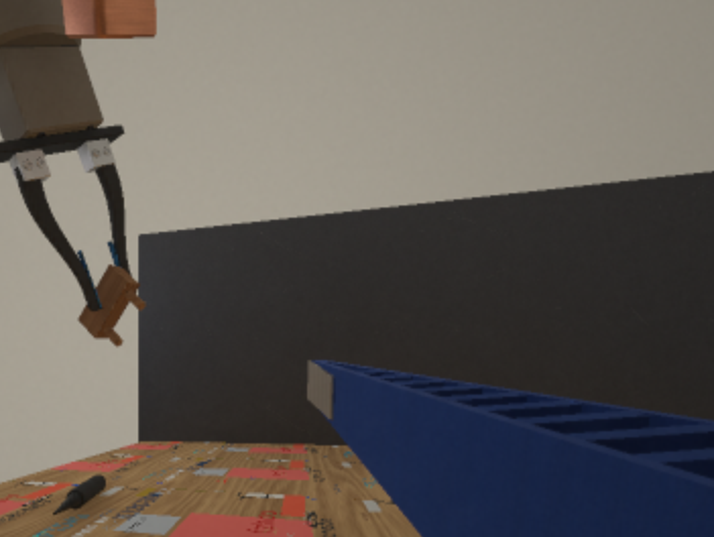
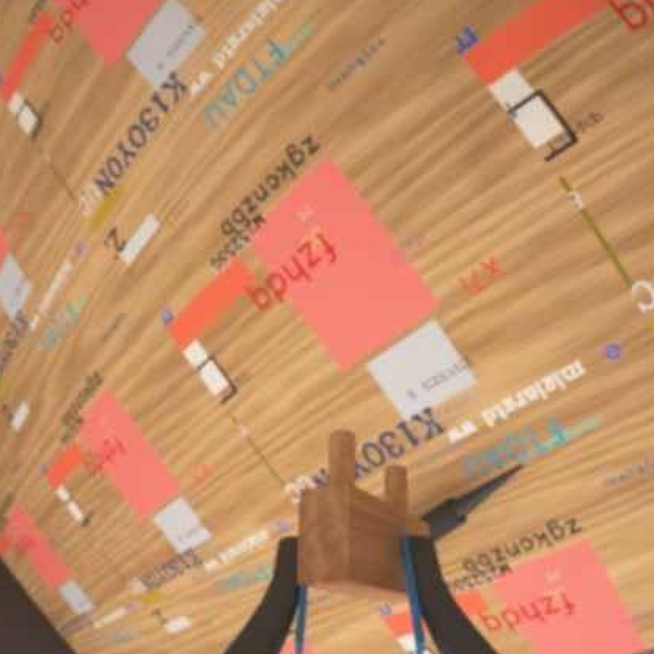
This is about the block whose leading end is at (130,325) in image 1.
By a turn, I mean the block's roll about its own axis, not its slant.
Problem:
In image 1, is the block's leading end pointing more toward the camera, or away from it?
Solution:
toward

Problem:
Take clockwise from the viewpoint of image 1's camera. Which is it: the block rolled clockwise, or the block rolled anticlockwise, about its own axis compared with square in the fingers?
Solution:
clockwise

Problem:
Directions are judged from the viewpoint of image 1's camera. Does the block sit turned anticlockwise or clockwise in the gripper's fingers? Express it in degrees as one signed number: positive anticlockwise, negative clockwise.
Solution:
-29.9

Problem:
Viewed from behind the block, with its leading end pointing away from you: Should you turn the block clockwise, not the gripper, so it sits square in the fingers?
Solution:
yes

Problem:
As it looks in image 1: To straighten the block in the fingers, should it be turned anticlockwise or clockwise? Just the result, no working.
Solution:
anticlockwise
